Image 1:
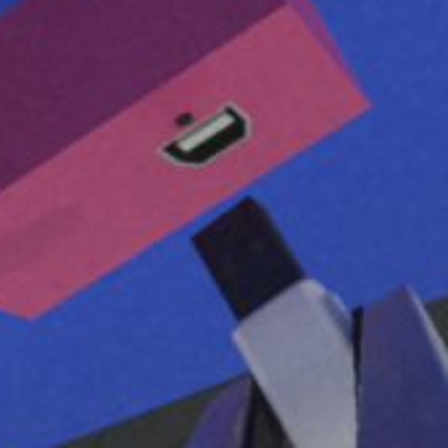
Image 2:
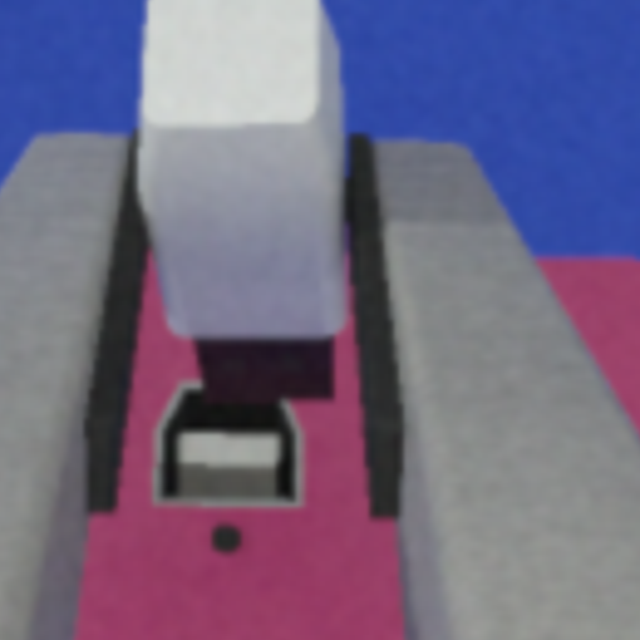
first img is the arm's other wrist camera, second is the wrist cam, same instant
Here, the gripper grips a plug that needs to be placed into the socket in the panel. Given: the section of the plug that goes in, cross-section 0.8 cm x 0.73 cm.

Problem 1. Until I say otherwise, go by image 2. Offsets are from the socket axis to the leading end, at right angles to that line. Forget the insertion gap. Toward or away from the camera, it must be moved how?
Toward the camera

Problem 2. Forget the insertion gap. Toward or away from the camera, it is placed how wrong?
Too far away from the camera

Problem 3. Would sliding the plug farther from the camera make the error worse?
Yes

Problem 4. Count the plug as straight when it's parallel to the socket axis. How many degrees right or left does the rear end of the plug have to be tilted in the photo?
4° right.

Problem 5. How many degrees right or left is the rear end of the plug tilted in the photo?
4° left.

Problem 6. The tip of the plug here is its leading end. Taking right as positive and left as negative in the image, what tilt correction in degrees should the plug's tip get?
-4°

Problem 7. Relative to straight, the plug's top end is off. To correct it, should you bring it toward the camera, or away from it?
away

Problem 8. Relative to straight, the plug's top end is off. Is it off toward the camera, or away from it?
toward

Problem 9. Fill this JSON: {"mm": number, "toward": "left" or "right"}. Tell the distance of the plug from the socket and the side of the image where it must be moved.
{"mm": 2.5, "toward": "left"}

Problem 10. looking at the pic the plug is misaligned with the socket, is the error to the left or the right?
to the right
